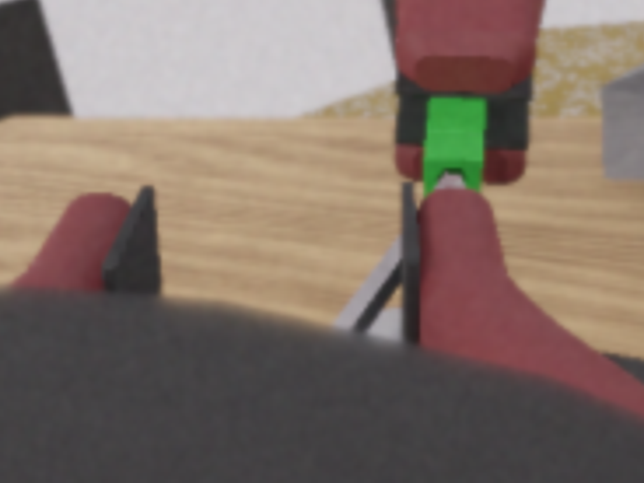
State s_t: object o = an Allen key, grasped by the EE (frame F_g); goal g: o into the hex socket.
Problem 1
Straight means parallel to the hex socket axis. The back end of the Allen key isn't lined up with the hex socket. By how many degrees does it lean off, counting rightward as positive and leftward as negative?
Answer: -13°
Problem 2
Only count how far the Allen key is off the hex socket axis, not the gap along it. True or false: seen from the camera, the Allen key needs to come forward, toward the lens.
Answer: False
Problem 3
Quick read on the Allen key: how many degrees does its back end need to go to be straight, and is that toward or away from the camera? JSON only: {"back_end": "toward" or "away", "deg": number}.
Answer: {"back_end": "away", "deg": 18}
